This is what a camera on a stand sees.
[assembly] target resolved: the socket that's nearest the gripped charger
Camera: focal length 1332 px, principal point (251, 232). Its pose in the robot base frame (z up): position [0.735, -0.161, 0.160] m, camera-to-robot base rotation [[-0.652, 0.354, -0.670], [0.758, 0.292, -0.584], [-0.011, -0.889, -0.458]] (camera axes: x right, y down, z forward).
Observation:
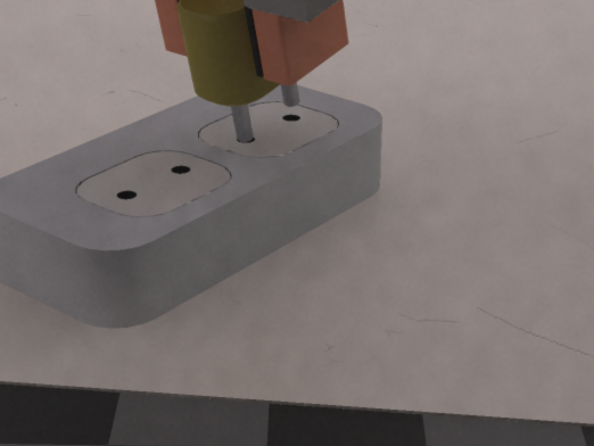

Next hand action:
Swing the gripped charger's upper end 8° right and 9° away from the camera, pivoting on its leading end. Move the gripped charger 6.9 mm away from the camera. Then slide it straight in.
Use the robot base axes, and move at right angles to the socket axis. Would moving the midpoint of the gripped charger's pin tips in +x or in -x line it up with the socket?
-x
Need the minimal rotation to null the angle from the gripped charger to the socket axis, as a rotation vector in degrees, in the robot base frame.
[-1, -12, 0]
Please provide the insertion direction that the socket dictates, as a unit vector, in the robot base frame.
[0.00, 0.00, -1.00]
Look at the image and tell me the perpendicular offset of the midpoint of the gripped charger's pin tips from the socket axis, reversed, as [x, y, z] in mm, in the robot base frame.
[-5.2, -4.5, 0.0]
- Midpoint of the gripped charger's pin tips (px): (269, 120)
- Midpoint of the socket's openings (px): (269, 128)
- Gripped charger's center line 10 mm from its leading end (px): (263, 87)
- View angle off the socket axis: 67°
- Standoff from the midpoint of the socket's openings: 5.1 mm
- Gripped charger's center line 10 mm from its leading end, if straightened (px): (268, 85)
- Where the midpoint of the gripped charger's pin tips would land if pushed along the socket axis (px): (269, 138)
